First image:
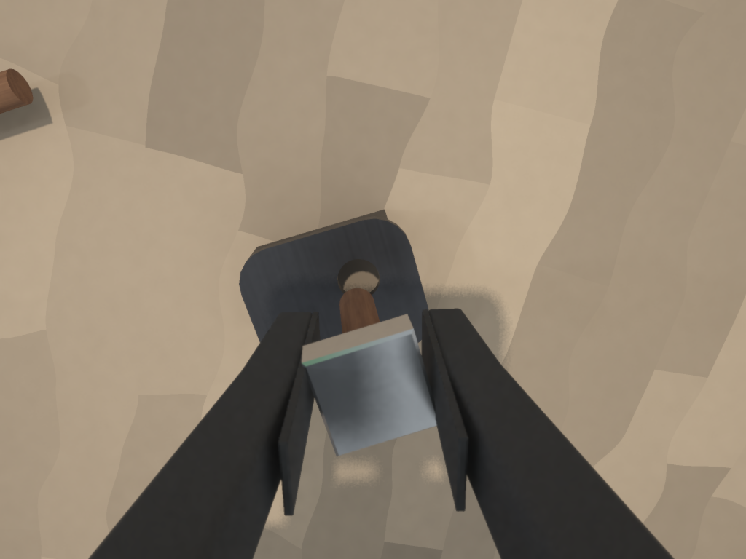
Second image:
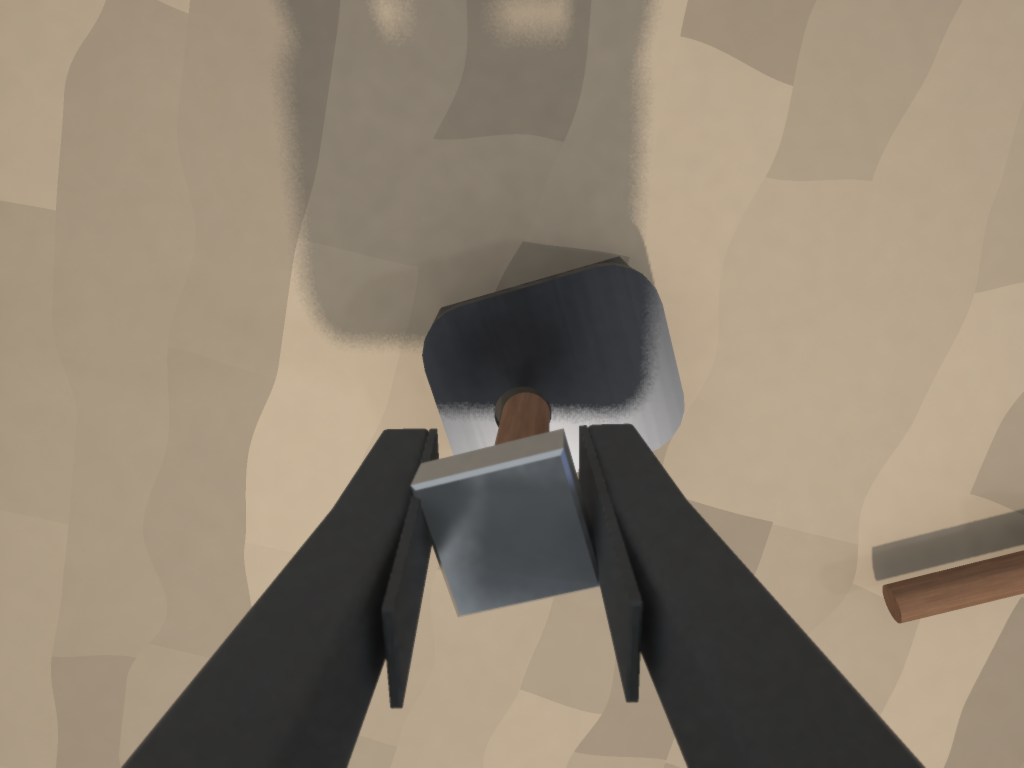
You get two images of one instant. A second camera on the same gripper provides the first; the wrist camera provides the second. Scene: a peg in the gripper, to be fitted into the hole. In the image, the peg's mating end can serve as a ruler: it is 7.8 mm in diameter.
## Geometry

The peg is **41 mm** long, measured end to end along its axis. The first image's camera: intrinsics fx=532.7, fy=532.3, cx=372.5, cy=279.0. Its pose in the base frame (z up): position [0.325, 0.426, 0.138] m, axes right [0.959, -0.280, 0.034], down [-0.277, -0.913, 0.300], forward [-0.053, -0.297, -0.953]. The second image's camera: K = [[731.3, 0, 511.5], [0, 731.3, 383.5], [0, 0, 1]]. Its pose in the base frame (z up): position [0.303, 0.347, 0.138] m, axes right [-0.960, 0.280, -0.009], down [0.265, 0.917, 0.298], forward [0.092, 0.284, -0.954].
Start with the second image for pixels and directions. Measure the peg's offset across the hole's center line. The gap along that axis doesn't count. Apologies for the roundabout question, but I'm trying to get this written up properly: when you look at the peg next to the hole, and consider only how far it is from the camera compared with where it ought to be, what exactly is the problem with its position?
It's too close to the camera
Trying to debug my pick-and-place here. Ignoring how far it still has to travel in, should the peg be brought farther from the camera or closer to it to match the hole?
Farther
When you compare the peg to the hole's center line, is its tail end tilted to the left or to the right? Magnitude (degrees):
left, 3°
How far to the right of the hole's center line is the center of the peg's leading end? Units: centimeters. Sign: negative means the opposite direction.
0.1
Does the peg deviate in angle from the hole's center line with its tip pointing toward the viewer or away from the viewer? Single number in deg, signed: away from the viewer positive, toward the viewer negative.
0
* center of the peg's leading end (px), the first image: [356, 304]
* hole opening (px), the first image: [358, 279]
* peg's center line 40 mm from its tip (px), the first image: [373, 394]
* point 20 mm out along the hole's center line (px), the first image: [359, 308]
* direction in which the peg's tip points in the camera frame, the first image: [-0.09, -0.30, 0.95]
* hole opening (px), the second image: [522, 413]
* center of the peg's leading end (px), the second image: [526, 415]
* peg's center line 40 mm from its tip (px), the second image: [508, 535]
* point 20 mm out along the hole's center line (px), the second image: [523, 458]
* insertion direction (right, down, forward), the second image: [0.01, -0.30, 0.95]
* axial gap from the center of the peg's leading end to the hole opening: 0.9 cm
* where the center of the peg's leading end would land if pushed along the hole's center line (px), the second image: [525, 397]
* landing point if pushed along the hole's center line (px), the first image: [356, 291]
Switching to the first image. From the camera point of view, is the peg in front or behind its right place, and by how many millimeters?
Behind, 3 mm
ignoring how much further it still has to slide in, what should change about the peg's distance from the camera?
make it closer
